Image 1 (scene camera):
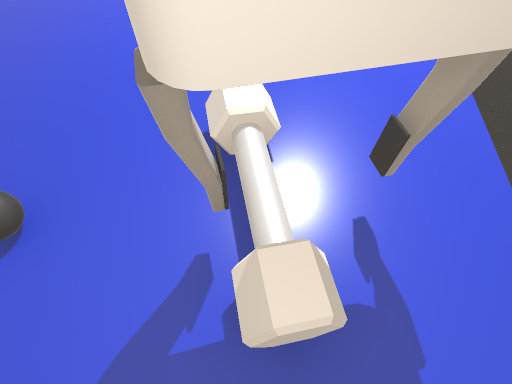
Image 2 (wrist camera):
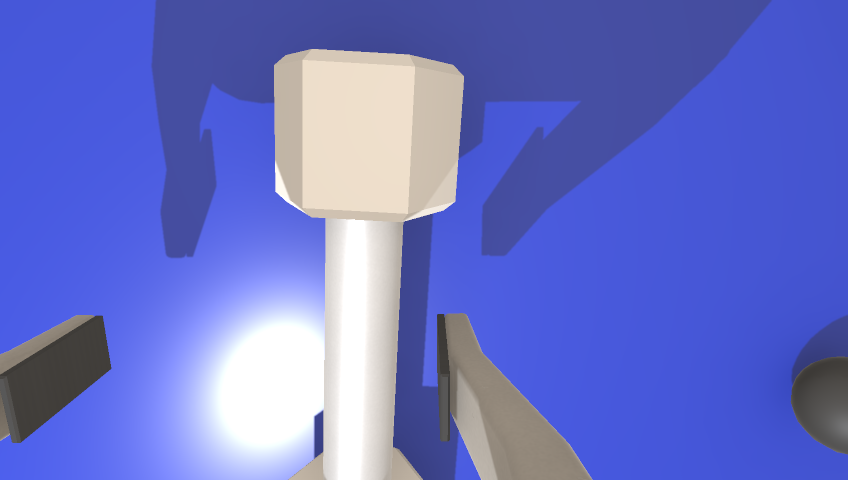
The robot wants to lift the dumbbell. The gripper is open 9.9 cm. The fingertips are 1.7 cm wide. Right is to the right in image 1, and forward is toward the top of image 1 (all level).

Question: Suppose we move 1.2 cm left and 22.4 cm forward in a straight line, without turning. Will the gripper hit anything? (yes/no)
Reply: yes
